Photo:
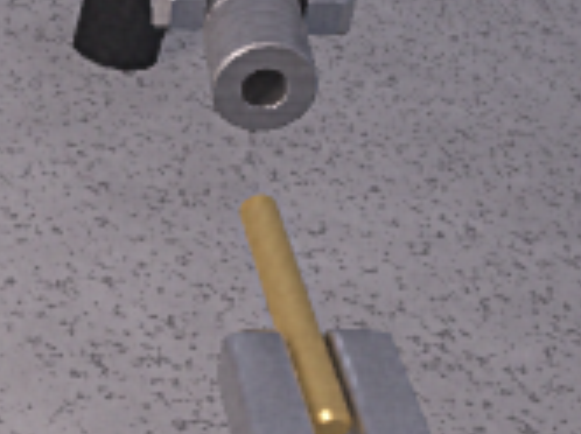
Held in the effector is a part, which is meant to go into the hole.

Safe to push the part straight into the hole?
Not yet. Tilt the part's tail end 5 degrees to the left and 2 degrees nearer to the camera, pivoting on its tip. Shift the part 3.7 mm to the right and 2.5 mm nearer to the camera. Then push it straight in.
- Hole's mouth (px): (264, 89)
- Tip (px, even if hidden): (257, 206)
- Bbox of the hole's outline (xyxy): [241, 69, 287, 108]
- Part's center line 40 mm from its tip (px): (329, 426)
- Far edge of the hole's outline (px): (267, 107)
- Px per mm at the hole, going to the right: 7.4
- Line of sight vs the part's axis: 39 degrees
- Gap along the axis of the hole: 23.6 mm
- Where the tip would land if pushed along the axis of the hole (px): (240, 108)
